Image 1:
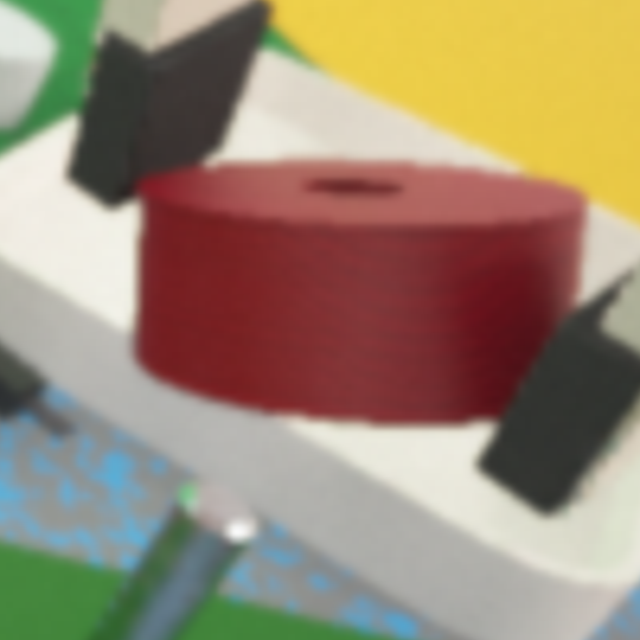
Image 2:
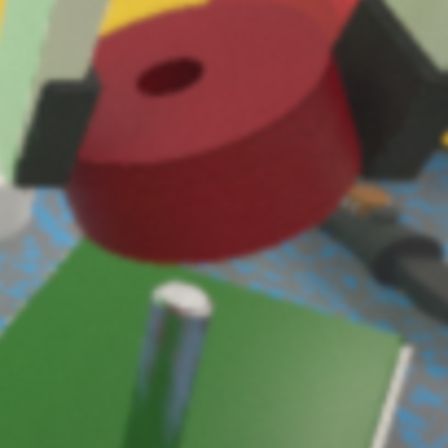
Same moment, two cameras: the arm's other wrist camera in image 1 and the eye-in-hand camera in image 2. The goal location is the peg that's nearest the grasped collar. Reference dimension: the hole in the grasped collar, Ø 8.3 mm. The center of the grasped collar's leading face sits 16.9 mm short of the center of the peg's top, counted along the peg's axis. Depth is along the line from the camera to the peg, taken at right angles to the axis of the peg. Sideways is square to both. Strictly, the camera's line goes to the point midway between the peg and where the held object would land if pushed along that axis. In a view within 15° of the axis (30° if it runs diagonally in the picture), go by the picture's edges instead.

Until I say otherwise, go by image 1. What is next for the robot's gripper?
Swing the grasped collar's top 26 deg right and 8 deg to the near side, pivoting on its bottom. Shift the grasped collar 0.0018 m left and 0.0024 m to the near side. Then push it straight on.
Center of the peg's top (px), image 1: (222, 504)
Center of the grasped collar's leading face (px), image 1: (338, 368)
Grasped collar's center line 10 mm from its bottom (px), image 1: (346, 260)
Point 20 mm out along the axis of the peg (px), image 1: (331, 340)
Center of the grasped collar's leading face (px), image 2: (205, 177)
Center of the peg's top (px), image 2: (183, 295)
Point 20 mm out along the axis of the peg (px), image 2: (212, 166)
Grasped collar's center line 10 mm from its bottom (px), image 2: (184, 117)
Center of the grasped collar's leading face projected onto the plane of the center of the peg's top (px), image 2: (182, 283)
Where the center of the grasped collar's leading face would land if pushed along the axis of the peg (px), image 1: (247, 504)
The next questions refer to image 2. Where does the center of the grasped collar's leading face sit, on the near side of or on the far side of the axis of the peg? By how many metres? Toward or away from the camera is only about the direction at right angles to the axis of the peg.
0.0030 m to the far side
